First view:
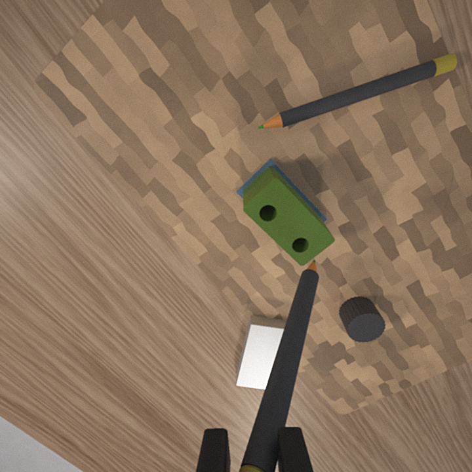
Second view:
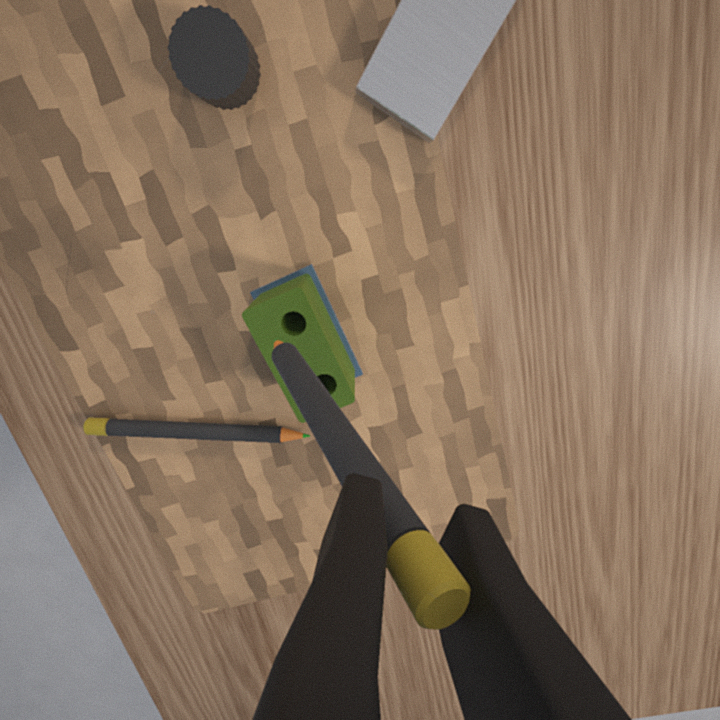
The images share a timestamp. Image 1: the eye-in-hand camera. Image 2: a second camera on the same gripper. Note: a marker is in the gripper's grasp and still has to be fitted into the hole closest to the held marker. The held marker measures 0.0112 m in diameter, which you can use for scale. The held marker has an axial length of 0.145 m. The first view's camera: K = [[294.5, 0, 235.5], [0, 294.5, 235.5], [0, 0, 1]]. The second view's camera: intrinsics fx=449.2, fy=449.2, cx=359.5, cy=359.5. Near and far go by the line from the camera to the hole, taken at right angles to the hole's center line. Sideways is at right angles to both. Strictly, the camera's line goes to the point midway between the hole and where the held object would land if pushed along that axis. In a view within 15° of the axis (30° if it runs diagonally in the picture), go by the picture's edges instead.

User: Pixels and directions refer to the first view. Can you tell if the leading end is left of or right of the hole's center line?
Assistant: Right

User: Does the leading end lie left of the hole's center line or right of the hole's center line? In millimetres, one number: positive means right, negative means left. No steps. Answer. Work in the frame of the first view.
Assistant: 5

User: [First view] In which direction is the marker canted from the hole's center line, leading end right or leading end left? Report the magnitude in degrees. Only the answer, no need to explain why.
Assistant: Right, 20.5°

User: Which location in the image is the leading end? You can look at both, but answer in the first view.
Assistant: x=314, y=260

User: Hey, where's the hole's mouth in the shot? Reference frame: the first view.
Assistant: x=300, y=245

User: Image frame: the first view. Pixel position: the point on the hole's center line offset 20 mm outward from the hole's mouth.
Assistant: x=305, y=258

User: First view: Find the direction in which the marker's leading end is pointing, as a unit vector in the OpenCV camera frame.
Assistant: [0.36, -0.47, 0.80]

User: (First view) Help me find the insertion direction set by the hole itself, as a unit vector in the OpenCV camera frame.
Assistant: [0.01, -0.42, 0.91]

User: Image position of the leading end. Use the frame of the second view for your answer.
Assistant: x=275, y=340

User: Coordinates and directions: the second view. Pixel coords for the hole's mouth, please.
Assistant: x=293, y=323

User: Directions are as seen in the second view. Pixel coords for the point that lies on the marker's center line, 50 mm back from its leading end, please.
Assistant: x=304, y=386

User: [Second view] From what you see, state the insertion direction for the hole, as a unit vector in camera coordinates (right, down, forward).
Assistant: [-0.01, -0.34, 0.94]

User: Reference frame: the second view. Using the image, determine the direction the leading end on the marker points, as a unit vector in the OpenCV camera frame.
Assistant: [-0.37, -0.36, 0.86]

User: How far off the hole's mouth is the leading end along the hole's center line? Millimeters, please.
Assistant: 27 mm

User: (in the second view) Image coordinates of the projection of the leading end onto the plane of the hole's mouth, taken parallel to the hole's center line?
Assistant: x=284, y=324

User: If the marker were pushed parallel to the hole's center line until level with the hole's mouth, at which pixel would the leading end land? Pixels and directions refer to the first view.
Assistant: x=306, y=242
